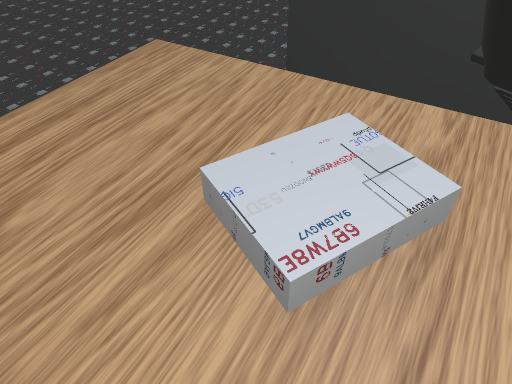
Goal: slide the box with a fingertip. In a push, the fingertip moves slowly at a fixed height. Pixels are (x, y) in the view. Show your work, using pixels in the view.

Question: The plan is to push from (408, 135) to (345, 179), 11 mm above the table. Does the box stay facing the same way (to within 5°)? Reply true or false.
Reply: Center of mass: (323, 193)
Looking along the push, its line passes 1 mm right of the center of mass.
That leaves almost no lever to turn it.
Answer: true
